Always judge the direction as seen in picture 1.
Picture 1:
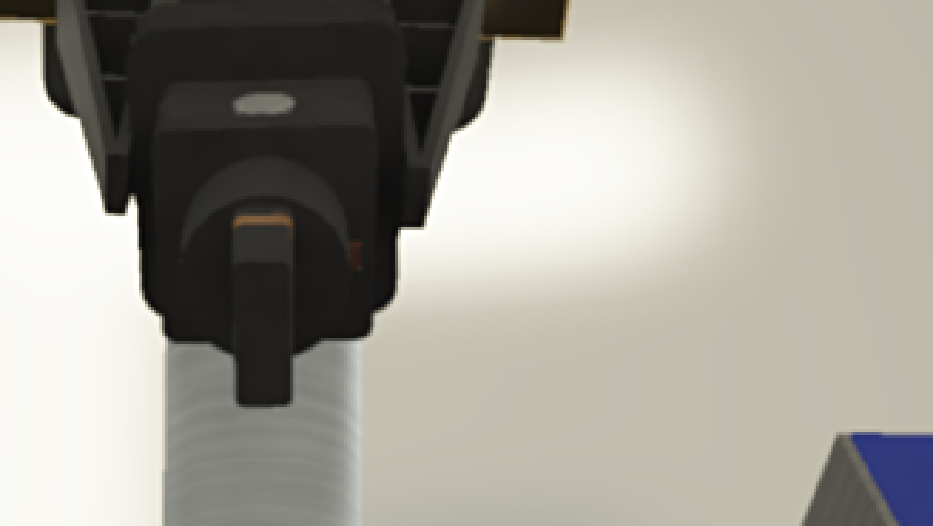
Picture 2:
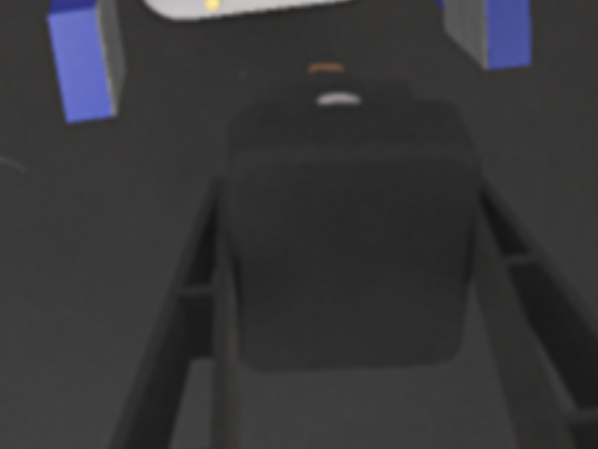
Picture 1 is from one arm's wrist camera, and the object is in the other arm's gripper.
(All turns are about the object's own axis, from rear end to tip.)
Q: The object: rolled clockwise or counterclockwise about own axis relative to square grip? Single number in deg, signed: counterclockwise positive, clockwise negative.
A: 4
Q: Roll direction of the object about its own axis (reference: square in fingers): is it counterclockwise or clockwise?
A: counterclockwise
